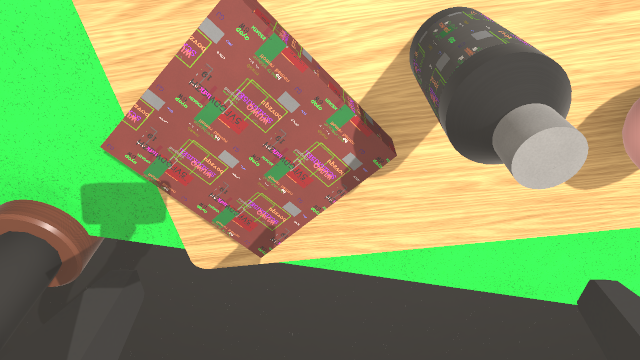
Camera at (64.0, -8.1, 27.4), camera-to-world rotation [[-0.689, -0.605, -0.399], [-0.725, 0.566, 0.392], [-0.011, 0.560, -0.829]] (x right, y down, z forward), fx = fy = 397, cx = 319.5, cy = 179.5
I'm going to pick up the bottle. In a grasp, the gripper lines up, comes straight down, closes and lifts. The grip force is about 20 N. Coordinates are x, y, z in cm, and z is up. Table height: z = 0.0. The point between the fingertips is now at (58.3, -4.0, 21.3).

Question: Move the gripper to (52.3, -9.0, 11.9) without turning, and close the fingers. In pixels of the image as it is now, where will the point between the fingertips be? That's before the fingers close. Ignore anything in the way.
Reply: (524, 132)

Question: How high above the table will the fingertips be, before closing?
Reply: 11.9 cm

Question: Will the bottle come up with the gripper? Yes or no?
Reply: Yes
